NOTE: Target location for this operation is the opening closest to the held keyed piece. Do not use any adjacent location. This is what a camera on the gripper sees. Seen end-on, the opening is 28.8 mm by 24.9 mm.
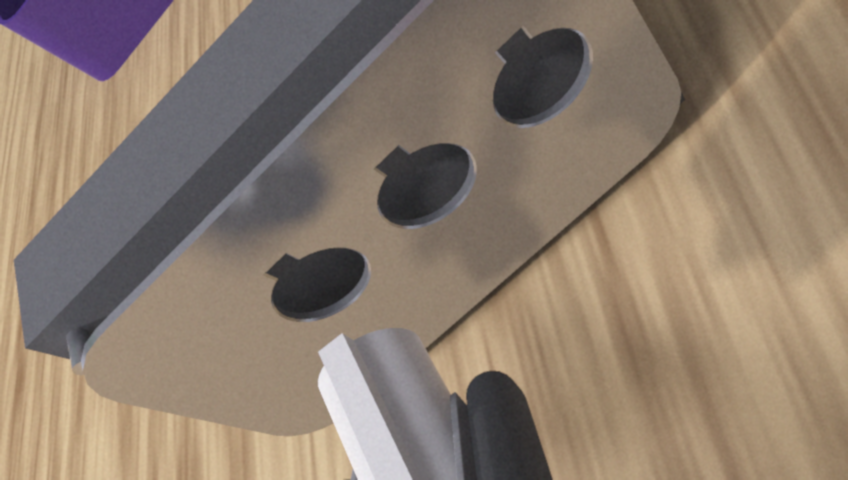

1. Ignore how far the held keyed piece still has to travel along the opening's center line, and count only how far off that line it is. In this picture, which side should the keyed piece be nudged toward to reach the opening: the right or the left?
It should be nudged toward the left.

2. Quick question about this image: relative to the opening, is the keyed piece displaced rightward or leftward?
It's displaced rightward.

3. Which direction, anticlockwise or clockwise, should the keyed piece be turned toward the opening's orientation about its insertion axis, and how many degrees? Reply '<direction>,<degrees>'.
anticlockwise,7

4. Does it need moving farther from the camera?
Yes.
